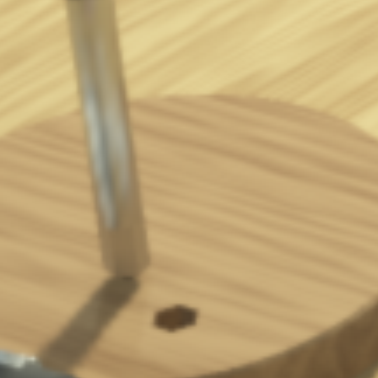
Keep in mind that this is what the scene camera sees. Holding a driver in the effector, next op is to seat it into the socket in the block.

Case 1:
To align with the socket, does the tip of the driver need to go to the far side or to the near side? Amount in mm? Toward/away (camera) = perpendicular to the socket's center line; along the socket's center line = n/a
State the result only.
Near side, 15 mm
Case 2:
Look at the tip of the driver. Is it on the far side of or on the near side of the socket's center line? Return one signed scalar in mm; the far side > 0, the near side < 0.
+15
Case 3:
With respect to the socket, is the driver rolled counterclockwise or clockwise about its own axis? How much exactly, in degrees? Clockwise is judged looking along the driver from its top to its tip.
Can't tell exactly from this view: somewhere between 40.0° clockwise and 9.0° clockwise. A closer look or another angle would help.
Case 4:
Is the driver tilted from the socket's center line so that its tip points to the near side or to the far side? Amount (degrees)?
Near side, 1.7°
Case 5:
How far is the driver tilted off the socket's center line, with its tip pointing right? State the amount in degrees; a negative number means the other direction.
-1.1
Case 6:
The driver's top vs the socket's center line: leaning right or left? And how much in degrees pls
Right, 1.1°
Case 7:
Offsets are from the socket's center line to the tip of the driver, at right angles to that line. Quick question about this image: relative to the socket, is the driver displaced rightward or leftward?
It's displaced leftward.
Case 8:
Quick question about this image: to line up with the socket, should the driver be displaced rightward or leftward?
It should be displaced rightward.
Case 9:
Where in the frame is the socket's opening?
[175, 318]
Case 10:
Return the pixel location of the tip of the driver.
[127, 268]
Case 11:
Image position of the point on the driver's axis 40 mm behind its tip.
[97, 54]
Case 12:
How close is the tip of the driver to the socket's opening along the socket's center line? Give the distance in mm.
2 mm
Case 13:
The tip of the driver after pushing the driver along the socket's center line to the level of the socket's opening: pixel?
[128, 276]
